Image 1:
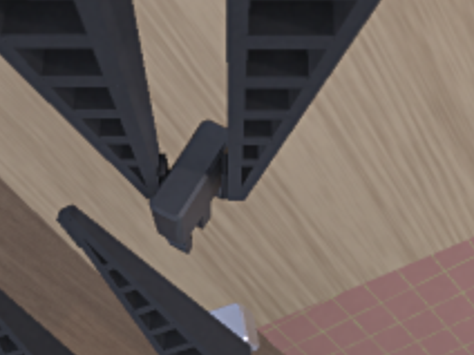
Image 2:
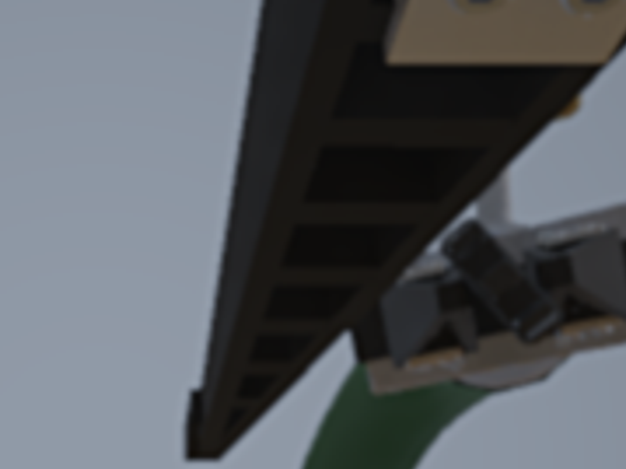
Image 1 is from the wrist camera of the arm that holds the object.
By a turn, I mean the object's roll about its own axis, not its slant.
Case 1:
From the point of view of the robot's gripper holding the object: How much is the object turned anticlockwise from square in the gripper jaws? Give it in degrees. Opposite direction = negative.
-29
